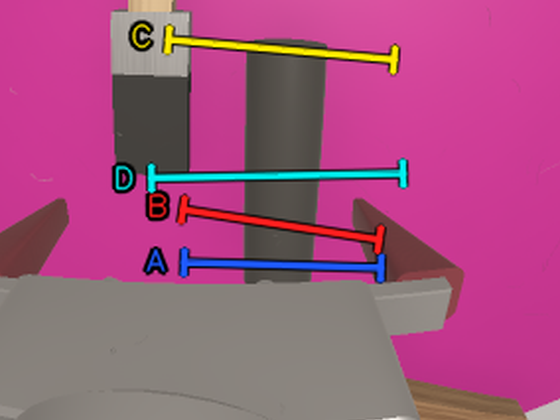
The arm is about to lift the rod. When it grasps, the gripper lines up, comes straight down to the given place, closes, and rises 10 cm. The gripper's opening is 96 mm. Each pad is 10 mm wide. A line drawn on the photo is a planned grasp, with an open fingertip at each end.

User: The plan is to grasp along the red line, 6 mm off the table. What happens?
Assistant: It's held firmly, and lifts cleanly.
